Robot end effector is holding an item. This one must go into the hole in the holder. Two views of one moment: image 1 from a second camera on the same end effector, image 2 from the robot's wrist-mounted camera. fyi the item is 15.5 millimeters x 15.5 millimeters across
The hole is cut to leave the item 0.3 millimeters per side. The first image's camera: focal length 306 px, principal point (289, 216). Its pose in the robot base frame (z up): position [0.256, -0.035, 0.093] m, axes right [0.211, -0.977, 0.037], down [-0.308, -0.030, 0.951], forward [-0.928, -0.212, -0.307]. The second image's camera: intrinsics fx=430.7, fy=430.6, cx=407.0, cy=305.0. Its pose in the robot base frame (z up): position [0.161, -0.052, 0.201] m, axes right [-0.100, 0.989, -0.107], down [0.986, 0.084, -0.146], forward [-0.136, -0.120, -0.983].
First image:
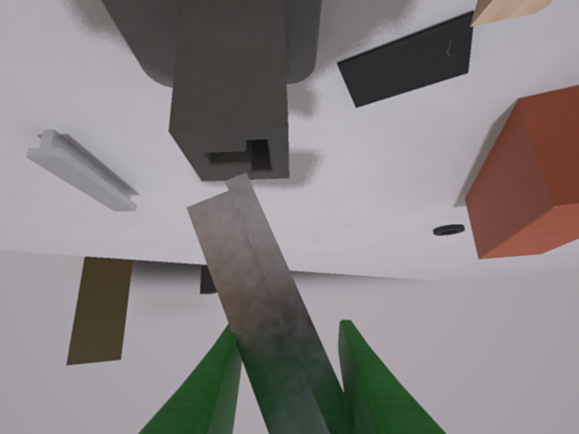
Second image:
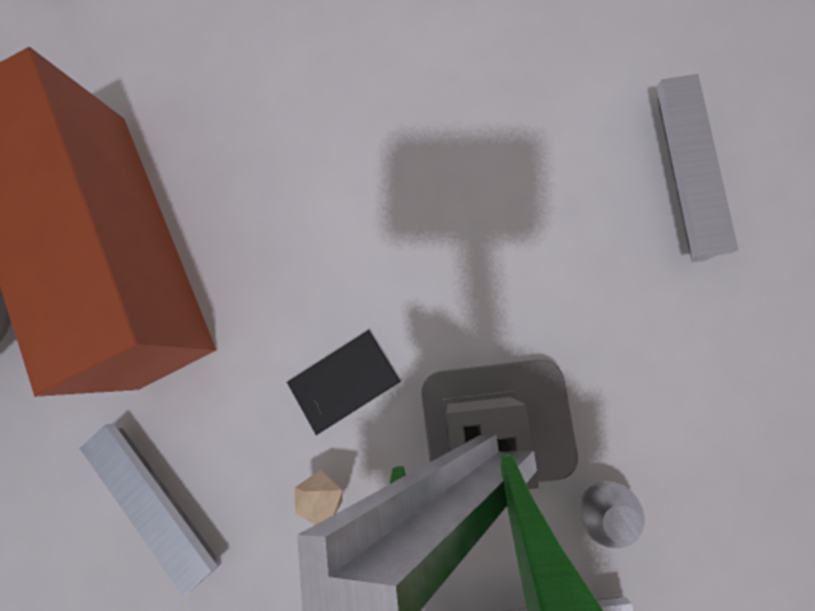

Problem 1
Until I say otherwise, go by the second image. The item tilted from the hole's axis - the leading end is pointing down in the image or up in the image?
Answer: up
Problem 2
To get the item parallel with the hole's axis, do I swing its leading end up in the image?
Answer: no
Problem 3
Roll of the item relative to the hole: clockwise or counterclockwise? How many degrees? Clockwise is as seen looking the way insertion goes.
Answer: clockwise, 0.2 degrees
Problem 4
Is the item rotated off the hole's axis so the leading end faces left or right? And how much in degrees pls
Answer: right, 21.8 degrees
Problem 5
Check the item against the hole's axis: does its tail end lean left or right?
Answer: left
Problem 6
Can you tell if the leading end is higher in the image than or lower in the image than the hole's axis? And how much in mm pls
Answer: lower, 1 mm
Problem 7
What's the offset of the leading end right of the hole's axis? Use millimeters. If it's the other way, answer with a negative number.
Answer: 4
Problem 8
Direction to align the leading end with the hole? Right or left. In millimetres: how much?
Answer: left, 4 mm
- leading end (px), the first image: (220, 198)
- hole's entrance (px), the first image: (238, 158)
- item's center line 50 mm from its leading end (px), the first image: (309, 418)
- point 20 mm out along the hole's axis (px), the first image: (237, 234)
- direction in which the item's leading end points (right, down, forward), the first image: [-0.41, -0.87, 0.28]
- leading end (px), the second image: (508, 461)
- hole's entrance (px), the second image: (491, 450)
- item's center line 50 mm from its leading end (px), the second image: (441, 519)
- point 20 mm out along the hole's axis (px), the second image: (497, 463)
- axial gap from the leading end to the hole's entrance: 11 mm
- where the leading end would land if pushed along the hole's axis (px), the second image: (504, 453)
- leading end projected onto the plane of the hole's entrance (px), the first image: (222, 156)
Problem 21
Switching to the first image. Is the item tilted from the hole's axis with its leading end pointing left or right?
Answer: left
